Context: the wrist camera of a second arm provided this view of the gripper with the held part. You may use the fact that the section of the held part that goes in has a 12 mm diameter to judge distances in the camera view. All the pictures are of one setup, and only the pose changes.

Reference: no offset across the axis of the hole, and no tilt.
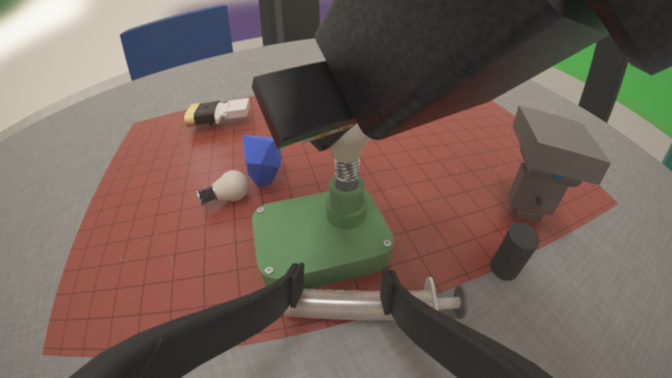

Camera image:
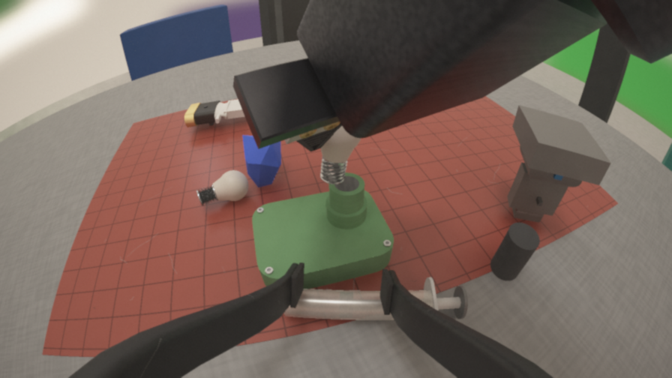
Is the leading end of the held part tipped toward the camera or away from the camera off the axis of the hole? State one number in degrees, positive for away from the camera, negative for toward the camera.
-6
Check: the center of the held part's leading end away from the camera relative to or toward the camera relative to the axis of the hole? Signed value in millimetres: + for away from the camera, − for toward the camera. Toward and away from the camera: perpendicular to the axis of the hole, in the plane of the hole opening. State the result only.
-4.4
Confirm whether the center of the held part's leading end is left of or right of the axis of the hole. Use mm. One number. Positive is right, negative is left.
-7.2
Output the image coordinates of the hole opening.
(346, 183)

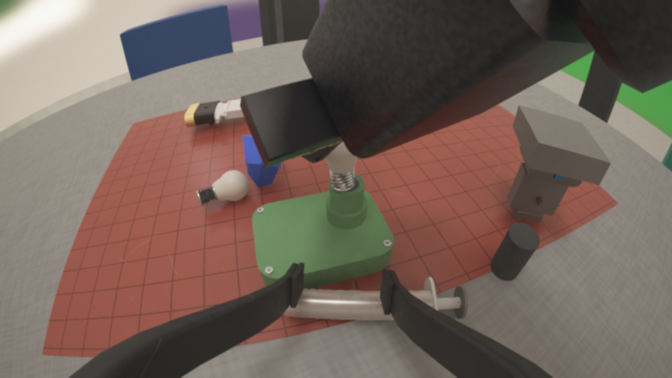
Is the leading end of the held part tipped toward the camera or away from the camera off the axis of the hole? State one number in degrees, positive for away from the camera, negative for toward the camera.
3
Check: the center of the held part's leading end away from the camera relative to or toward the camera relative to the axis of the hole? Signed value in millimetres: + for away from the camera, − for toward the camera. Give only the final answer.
-1.3
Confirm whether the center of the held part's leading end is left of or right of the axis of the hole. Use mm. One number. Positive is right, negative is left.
-2.1
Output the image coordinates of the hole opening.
(346, 183)

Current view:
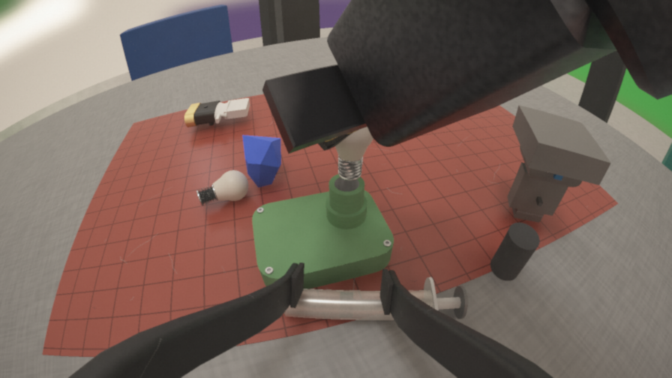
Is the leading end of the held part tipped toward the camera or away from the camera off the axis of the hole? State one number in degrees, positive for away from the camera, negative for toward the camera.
2
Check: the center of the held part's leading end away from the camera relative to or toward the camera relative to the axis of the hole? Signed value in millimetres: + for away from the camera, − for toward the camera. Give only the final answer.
1.3
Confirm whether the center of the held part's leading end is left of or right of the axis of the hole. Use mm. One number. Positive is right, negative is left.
1.4
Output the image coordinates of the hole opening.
(346, 183)

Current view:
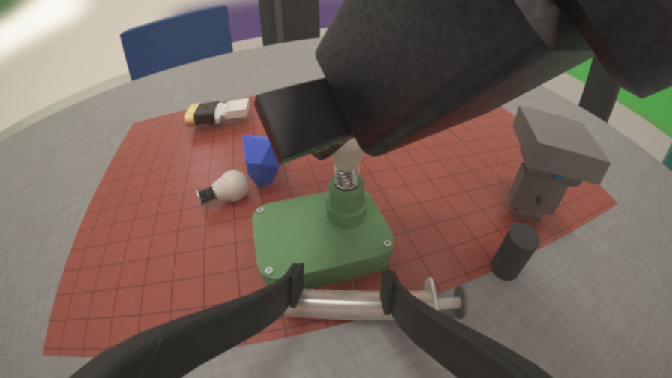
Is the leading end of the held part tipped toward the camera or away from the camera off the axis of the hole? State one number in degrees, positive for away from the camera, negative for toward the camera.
0
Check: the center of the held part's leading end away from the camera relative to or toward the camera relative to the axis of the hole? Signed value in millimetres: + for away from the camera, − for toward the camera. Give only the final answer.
0.2
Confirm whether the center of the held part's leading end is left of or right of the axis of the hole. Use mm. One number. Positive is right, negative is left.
-0.1
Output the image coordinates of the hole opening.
(346, 183)

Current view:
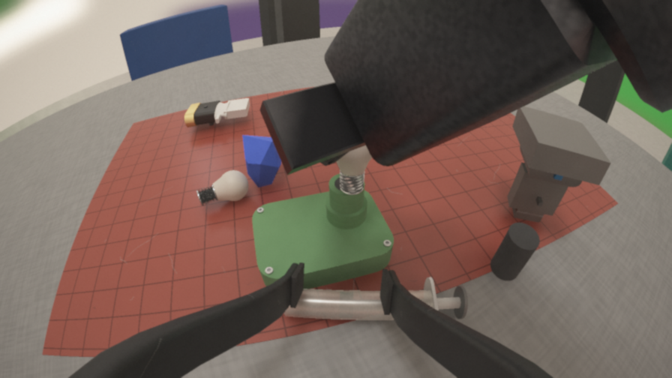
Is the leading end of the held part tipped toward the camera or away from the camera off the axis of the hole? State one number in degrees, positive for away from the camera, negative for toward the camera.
0
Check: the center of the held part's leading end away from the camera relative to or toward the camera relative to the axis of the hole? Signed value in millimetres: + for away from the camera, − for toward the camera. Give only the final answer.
-3.7
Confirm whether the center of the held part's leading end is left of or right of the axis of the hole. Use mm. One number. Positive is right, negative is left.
2.6
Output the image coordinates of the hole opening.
(346, 183)

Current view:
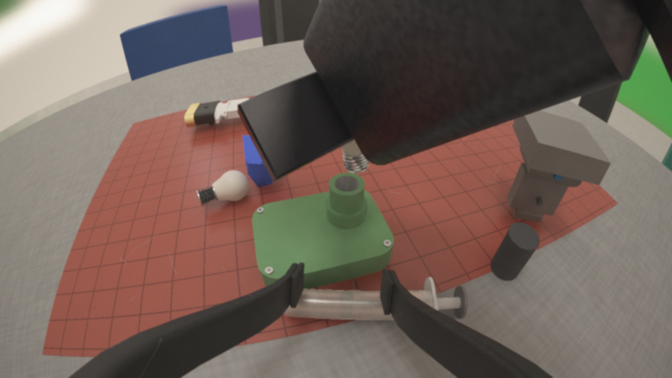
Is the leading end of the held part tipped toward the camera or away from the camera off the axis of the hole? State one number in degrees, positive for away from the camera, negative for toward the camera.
8
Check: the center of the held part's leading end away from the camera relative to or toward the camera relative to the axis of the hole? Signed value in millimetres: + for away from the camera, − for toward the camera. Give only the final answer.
-2.5
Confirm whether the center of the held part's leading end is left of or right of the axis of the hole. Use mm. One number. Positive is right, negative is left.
4.6
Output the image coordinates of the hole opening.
(346, 183)

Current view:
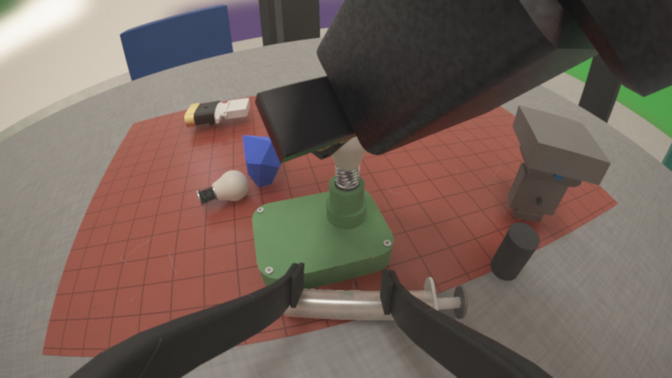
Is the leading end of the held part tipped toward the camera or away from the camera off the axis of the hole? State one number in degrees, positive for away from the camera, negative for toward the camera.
0
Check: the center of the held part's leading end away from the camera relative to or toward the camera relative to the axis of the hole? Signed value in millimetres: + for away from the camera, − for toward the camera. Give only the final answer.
0.1
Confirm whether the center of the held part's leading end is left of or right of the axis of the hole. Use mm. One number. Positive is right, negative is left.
0.2
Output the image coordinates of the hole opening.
(346, 183)
